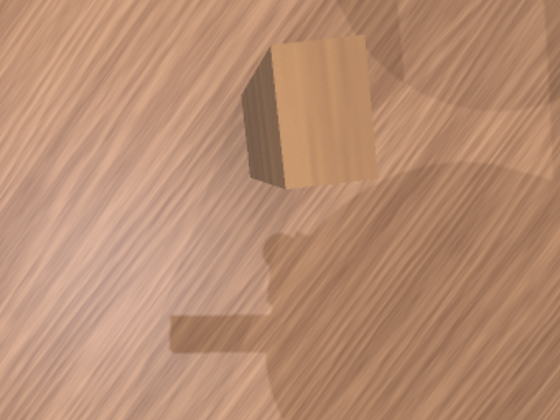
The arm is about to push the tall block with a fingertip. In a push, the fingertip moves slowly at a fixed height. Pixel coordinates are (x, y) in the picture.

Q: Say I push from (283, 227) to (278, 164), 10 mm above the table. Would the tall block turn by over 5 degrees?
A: No.
